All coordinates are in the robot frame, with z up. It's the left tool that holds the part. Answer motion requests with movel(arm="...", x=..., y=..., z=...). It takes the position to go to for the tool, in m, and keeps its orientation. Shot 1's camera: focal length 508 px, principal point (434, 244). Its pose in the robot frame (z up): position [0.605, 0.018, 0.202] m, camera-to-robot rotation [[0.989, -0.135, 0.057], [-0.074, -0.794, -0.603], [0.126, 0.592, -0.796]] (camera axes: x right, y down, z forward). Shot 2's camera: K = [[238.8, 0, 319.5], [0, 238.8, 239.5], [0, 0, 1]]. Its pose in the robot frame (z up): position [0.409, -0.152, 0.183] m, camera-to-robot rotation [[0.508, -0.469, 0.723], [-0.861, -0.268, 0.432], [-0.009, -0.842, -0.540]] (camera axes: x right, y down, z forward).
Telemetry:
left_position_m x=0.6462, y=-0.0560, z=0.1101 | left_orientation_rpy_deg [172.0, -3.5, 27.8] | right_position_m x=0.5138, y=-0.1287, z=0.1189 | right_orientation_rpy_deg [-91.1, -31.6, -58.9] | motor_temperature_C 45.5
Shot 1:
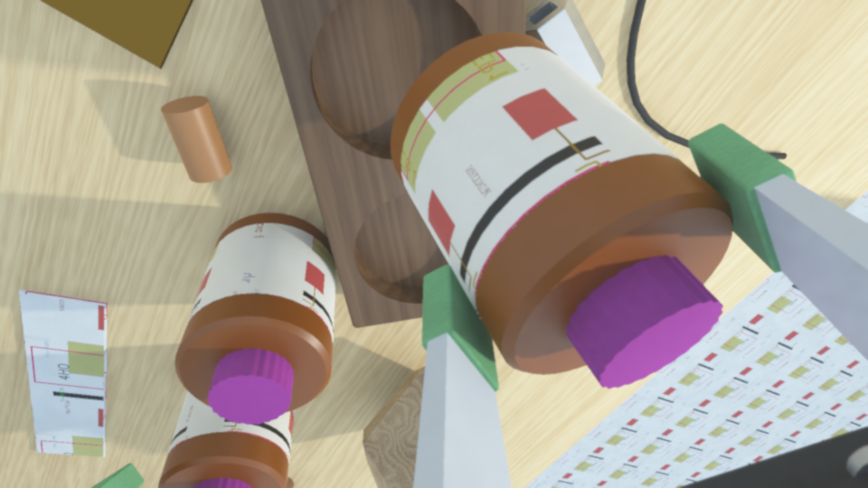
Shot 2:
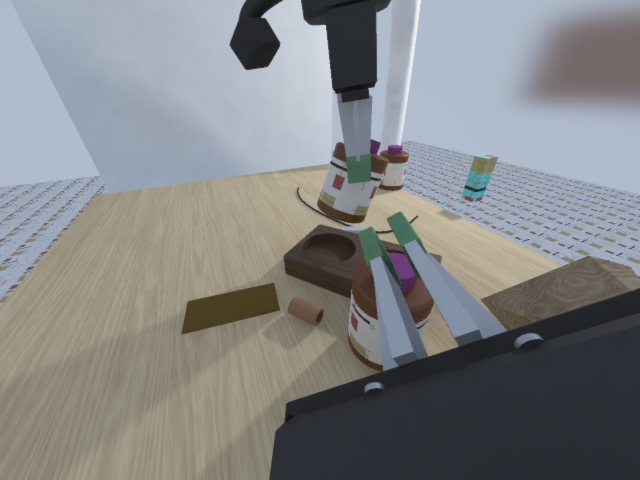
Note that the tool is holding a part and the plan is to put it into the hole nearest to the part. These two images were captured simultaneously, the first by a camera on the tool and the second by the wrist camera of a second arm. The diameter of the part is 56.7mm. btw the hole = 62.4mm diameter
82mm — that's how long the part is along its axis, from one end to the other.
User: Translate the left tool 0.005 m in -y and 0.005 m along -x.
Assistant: movel(arm="left", x=0.6412, y=-0.0610, z=0.1101)
